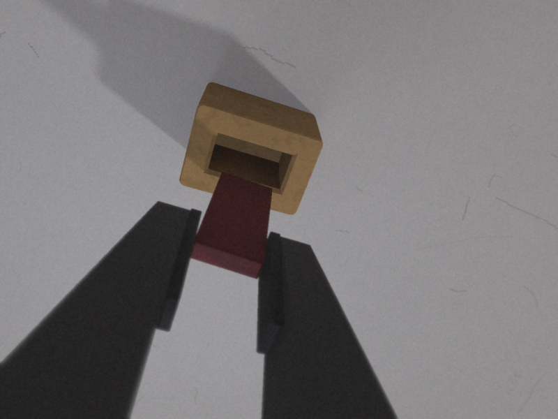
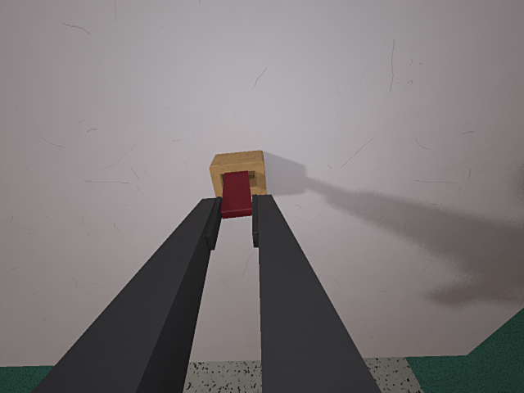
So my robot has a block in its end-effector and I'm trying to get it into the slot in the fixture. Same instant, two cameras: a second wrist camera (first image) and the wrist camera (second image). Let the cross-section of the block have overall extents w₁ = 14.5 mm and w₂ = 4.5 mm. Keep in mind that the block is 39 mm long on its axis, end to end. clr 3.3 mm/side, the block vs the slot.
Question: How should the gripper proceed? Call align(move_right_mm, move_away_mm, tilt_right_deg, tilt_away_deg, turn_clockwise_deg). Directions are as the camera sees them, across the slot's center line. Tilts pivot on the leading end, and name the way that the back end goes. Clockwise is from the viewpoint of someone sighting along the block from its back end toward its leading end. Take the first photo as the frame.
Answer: align(0.7, -6.1, 3, 4, -2)
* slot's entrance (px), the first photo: (249,163)
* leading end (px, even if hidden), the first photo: (245,186)
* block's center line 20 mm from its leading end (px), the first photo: (236,218)
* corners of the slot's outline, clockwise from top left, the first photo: (217,134), (292,156), (280,191), (207,170)
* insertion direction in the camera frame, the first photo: [-0.02, -0.50, 0.87]
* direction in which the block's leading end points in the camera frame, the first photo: [0.03, -0.43, 0.90]
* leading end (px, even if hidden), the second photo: (236,174)
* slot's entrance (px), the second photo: (238,181)
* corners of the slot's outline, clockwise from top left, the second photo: (221,175), (254,172), (256,187), (224,190)
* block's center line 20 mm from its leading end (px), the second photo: (236,192)
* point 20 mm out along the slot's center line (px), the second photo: (236,197)
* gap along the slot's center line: 2.2 mm
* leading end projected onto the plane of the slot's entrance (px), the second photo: (236,173)
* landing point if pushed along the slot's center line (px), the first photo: (245,183)

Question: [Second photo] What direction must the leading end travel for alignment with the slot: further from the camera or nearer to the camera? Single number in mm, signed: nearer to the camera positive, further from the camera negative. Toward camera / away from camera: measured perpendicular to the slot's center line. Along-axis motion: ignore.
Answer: -5.7

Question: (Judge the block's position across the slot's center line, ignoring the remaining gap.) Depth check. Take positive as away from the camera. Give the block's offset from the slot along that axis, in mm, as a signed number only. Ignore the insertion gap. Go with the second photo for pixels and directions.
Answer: -5.7

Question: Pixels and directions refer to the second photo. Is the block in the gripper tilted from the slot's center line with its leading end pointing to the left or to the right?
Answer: left

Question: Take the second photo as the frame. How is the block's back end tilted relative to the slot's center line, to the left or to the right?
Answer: right
